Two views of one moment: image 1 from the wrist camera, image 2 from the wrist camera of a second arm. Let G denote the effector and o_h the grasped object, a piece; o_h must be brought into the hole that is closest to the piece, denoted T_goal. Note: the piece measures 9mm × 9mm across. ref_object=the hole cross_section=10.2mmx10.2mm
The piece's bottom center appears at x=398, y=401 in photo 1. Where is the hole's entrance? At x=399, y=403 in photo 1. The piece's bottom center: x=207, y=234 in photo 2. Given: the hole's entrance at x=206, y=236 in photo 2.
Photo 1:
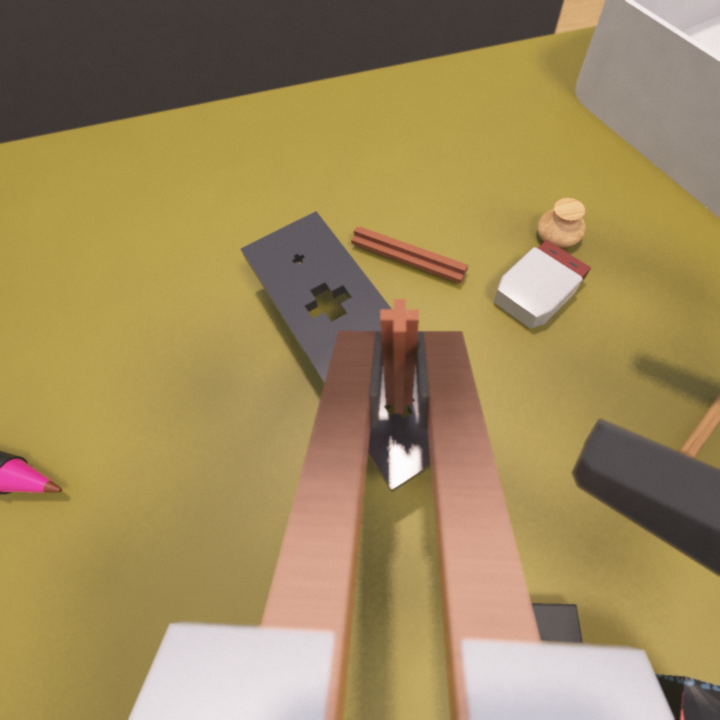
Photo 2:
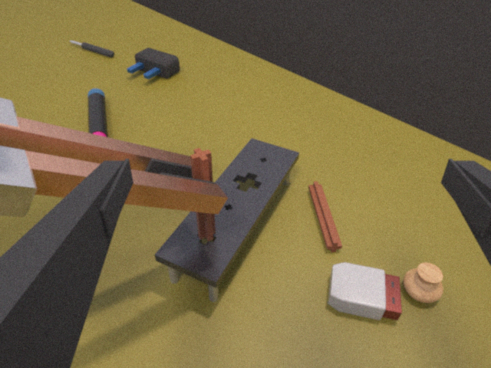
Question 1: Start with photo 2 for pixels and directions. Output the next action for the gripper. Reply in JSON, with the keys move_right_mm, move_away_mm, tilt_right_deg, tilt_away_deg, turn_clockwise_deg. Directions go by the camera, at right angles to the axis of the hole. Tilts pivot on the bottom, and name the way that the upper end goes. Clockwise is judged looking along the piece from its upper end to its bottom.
{"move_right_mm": -0.2, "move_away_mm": -0.2, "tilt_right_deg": 0, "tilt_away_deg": 0, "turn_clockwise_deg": -34}

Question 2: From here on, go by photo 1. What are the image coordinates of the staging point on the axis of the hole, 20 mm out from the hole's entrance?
x=399, y=379

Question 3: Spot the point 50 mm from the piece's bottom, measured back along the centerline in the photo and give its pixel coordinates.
x=399, y=325

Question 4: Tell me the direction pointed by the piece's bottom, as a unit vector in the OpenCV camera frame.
[0.07, 0.45, 0.89]

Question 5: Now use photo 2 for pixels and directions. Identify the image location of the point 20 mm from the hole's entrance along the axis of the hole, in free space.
x=204, y=211

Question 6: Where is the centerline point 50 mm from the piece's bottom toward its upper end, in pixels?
x=201, y=162

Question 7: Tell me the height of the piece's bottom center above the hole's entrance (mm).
1.4 mm

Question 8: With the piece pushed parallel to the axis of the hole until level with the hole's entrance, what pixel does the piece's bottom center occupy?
x=207, y=236

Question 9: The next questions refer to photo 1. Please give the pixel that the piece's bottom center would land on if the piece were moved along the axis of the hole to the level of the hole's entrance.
x=398, y=402
